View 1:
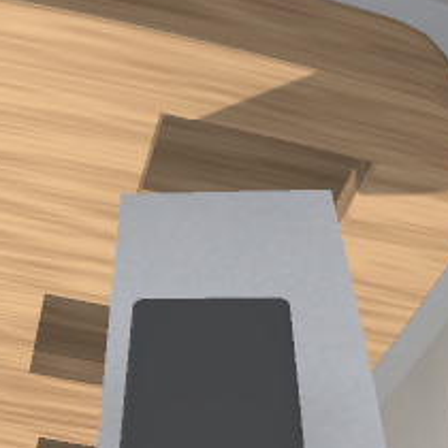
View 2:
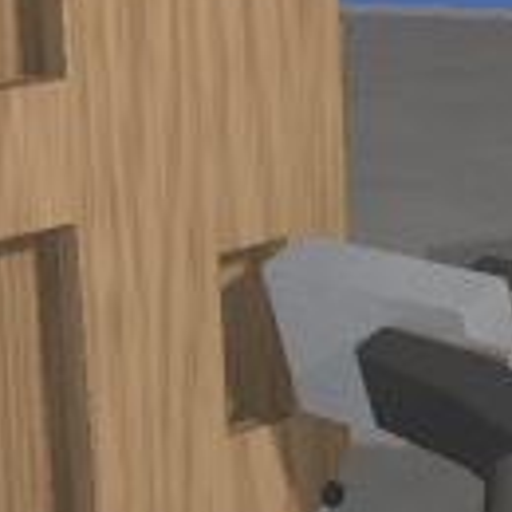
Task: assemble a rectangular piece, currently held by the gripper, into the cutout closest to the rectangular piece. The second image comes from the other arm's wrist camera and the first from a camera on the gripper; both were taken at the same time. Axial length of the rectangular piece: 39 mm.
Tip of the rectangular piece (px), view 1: (226, 222)
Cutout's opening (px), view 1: (256, 178)
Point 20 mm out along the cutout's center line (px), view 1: (264, 286)
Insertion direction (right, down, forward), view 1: [0.03, -0.70, 0.71]
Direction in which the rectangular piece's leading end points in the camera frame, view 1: [0.01, -0.65, 0.76]
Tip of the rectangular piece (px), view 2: (303, 323)
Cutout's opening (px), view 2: (260, 338)
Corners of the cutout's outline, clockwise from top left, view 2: (221, 256), (289, 238), (296, 417), (230, 439)
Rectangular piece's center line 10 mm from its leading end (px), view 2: (351, 335)
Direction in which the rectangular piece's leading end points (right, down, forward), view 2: [-0.79, -0.15, 0.60]
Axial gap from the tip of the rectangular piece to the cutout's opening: 10.4 mm
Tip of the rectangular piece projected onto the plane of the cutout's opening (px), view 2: (259, 309)
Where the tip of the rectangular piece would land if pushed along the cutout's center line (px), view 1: (224, 170)
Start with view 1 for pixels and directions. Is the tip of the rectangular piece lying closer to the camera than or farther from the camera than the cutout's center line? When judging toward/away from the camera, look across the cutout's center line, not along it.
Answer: Closer
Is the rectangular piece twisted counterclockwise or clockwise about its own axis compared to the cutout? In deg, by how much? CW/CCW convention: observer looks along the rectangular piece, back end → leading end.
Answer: Counterclockwise, 17°
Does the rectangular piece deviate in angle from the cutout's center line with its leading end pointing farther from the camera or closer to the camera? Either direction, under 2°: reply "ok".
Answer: Farther
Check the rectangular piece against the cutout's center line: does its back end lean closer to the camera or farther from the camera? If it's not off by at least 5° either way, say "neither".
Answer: neither
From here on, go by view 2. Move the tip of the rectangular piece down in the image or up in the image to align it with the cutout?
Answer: Down
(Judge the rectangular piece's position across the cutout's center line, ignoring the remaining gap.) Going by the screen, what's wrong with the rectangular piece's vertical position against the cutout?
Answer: It's high
